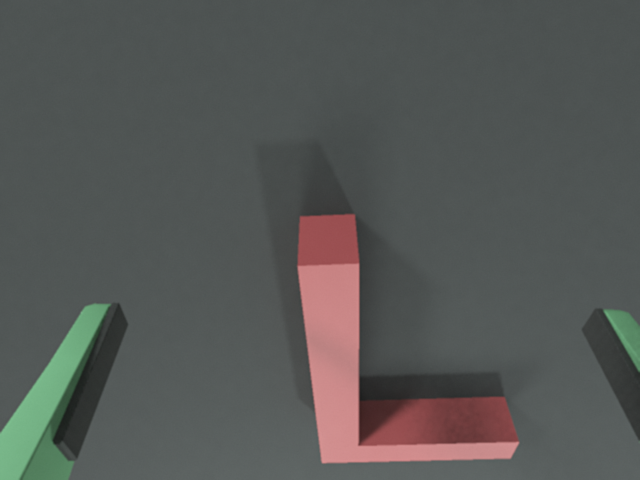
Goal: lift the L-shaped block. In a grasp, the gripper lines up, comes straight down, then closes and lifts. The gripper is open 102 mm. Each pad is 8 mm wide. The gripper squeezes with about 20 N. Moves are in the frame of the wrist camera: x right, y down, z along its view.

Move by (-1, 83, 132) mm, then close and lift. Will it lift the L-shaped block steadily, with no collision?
No.

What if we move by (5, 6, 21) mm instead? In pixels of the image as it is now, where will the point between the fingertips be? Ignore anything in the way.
(369, 325)

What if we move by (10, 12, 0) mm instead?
(401, 368)

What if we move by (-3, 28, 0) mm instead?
(346, 440)

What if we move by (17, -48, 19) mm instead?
(415, 121)

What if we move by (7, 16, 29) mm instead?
(374, 355)

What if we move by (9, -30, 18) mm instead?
(385, 189)
